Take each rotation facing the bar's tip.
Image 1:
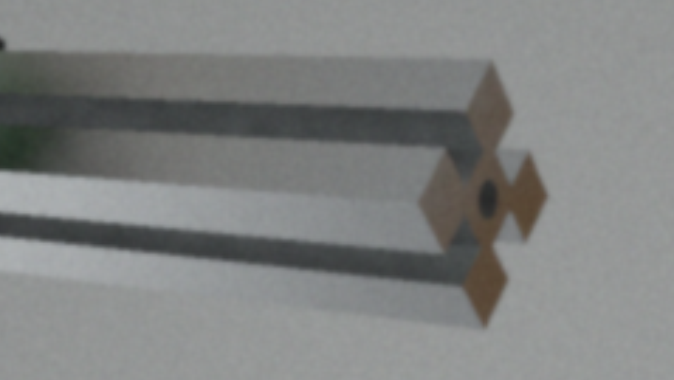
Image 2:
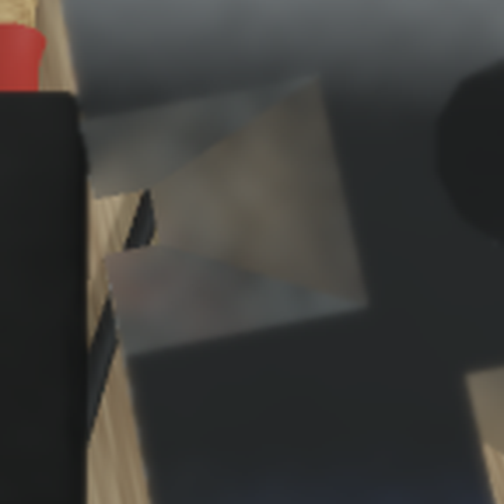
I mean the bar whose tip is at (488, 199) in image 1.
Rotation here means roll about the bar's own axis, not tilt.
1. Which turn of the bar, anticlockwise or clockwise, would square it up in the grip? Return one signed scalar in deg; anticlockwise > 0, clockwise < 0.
11

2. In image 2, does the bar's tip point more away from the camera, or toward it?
away

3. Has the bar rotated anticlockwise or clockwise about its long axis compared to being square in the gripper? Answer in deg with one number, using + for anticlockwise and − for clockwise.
-11
